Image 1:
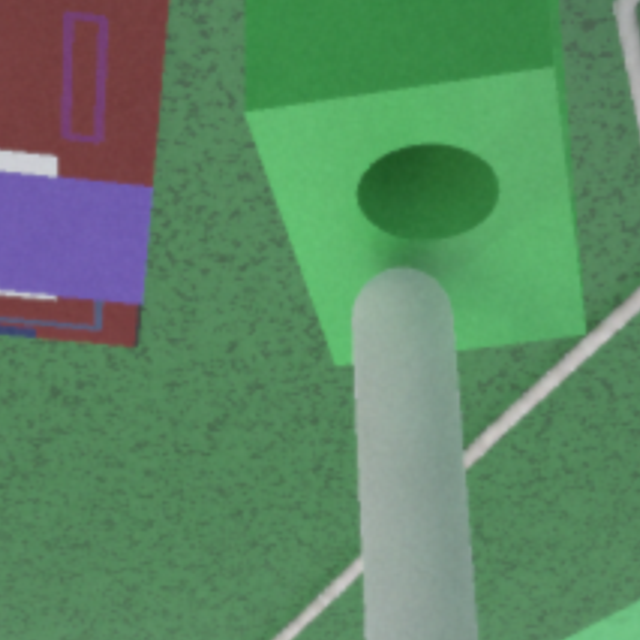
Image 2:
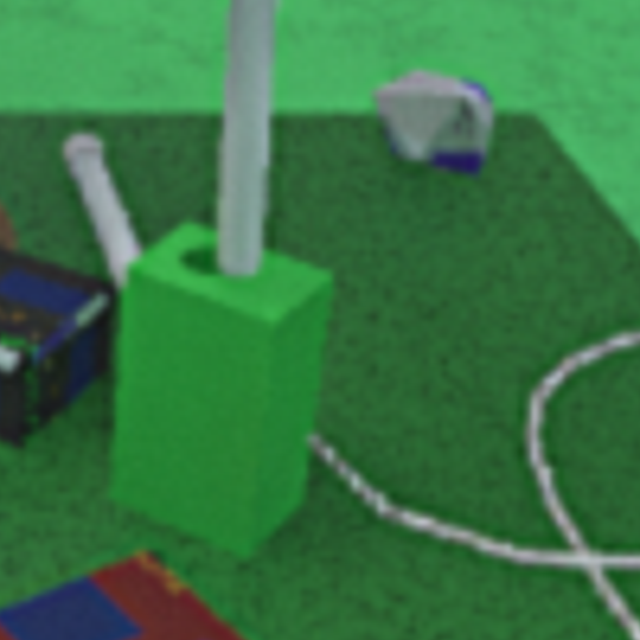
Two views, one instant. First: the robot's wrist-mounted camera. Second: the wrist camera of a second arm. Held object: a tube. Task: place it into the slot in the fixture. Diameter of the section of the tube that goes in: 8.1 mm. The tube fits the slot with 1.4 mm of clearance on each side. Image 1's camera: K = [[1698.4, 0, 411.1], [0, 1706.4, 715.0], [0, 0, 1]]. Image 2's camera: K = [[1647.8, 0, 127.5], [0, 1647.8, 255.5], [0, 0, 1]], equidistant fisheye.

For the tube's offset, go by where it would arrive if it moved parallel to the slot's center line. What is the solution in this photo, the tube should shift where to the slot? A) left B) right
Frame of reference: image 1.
B
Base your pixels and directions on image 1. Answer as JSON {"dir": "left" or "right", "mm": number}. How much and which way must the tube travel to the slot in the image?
{"dir": "right", "mm": 2.4}
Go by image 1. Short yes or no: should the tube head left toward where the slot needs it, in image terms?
No
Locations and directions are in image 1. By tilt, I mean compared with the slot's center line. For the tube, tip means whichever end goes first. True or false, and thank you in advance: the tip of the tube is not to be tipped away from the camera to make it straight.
True
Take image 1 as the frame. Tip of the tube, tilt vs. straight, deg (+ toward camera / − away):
-3°
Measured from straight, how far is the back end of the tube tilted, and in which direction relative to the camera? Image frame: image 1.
3°, toward the camera
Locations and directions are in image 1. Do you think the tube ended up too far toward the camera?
No
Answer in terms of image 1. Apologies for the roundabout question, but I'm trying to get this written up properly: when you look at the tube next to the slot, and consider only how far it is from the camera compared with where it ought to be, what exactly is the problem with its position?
It's too far from the camera
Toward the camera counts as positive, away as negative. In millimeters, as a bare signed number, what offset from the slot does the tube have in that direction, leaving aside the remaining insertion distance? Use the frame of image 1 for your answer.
-8.4
